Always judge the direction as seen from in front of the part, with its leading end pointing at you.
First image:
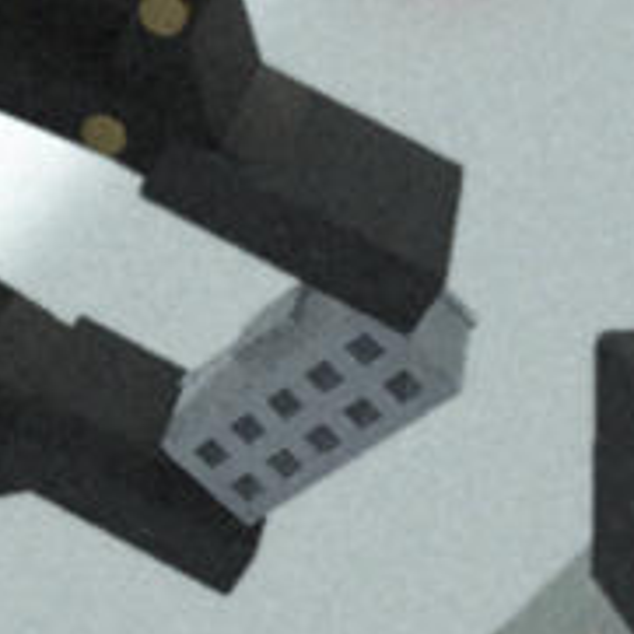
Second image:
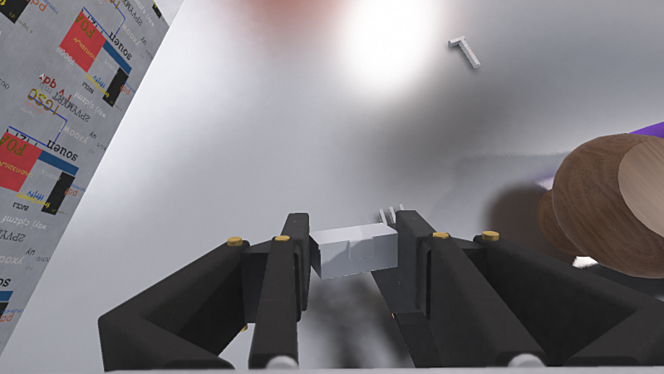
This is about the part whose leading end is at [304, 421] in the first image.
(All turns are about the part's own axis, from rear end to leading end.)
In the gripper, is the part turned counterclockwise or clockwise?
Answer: Clockwise
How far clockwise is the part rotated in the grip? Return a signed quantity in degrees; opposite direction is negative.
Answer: 19
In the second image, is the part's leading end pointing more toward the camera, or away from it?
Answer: Away
